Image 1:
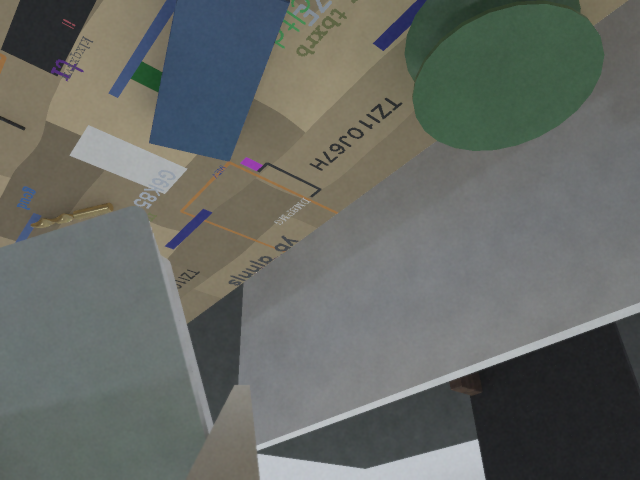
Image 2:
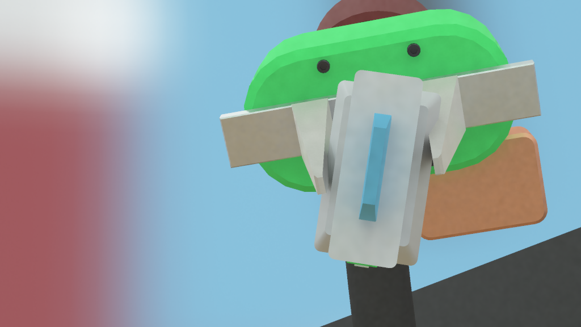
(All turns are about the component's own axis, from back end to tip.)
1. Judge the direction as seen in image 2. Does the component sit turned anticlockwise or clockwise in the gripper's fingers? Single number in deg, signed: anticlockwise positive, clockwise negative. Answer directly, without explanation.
-18

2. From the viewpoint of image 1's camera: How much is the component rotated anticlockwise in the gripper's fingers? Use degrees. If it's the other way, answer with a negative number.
18

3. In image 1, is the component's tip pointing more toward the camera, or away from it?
Away

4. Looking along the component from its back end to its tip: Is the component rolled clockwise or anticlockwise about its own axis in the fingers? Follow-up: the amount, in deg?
18° anticlockwise

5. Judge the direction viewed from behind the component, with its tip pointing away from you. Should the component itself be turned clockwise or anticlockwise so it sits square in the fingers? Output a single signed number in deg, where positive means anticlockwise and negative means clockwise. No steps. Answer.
-18
